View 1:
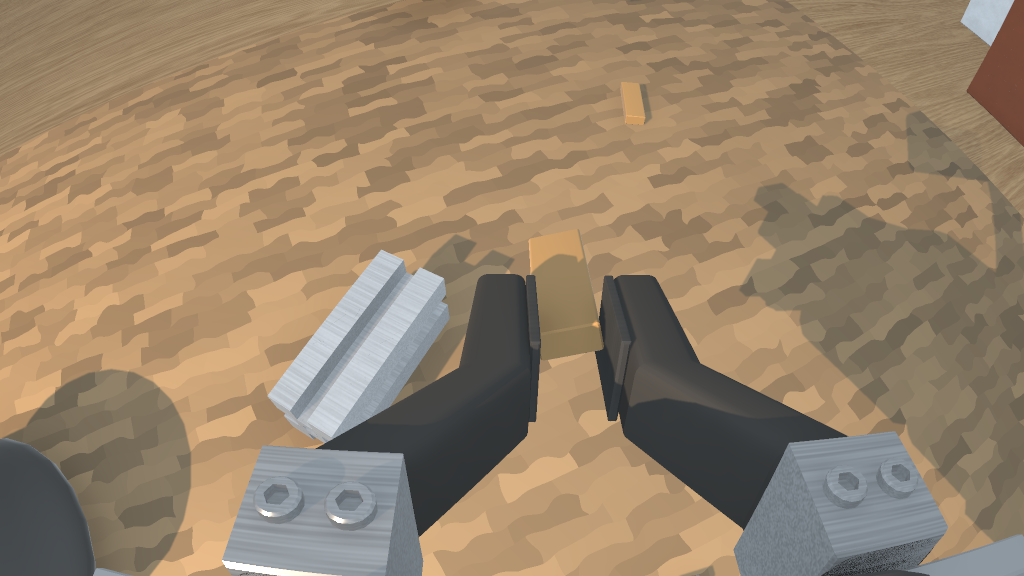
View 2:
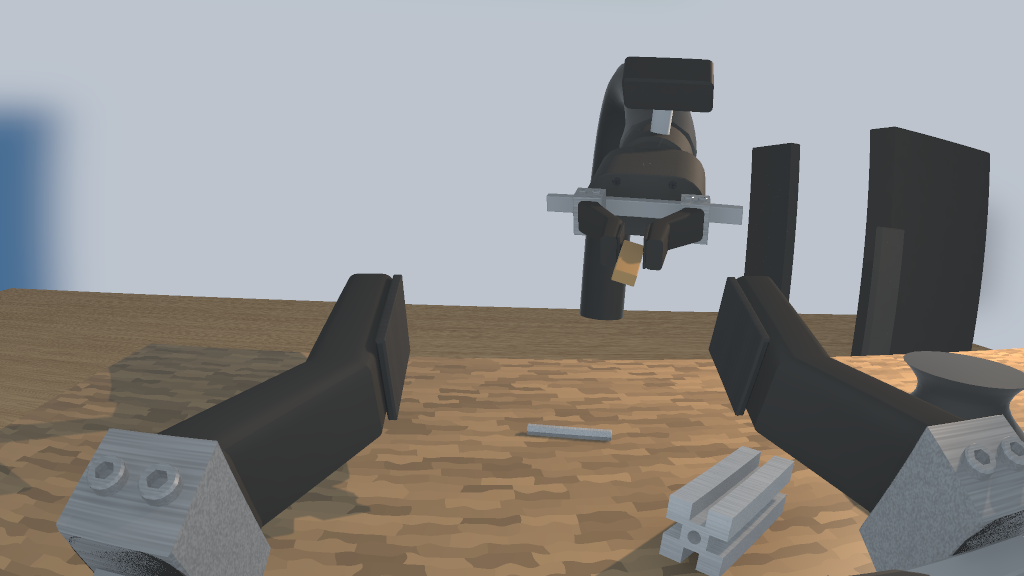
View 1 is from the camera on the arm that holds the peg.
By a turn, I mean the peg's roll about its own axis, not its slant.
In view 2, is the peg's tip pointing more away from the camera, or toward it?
toward
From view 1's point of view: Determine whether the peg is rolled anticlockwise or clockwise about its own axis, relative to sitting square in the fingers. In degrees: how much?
anticlockwise, 14.1°
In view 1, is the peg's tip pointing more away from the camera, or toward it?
away
